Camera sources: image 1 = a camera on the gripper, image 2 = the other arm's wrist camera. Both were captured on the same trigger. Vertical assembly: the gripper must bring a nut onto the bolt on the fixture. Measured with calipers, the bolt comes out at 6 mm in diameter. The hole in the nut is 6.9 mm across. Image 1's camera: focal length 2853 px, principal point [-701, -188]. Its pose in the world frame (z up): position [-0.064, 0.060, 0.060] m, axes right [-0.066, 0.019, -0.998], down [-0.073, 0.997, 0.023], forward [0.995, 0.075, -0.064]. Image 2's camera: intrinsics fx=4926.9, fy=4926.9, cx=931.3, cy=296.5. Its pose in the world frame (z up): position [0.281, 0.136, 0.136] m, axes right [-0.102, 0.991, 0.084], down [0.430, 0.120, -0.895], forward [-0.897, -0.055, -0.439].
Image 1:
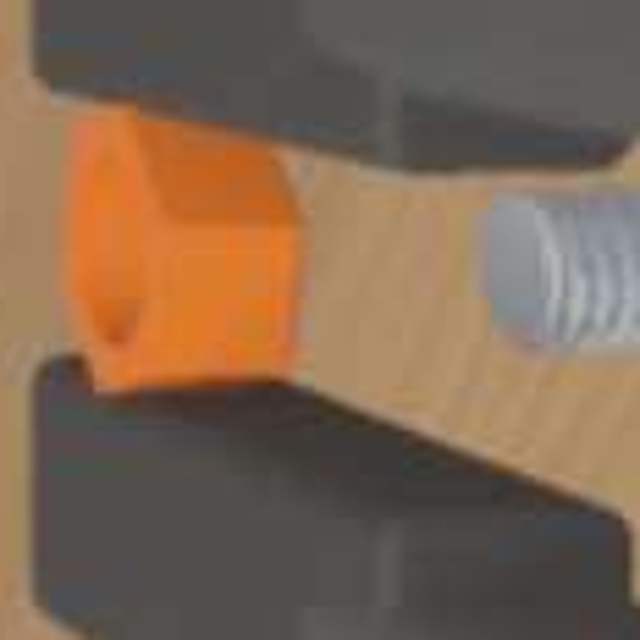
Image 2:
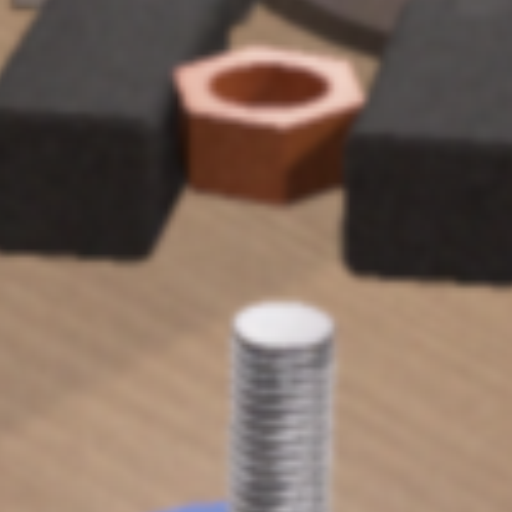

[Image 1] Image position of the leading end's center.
[247, 249]
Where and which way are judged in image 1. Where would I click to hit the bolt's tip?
[513, 270]
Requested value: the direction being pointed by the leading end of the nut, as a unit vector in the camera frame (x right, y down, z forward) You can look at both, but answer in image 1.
[1.00, 0.00, 0.08]
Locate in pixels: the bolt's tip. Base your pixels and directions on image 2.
[283, 325]
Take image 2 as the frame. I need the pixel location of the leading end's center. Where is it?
[268, 170]
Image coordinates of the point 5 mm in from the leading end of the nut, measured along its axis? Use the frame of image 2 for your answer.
[269, 87]
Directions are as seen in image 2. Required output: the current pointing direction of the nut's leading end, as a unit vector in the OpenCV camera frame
[-0.06, 0.90, 0.43]
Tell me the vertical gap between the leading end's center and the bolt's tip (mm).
10
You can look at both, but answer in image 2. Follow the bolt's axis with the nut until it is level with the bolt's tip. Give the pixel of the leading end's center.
[264, 326]
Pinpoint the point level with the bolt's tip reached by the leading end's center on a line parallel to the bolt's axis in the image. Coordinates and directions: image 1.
[507, 240]
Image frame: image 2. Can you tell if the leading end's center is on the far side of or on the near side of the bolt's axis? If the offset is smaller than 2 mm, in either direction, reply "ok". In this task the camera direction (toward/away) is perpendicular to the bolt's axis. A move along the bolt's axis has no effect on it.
ok
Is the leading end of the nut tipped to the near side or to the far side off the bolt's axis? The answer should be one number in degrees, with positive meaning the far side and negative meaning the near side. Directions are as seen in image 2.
-1
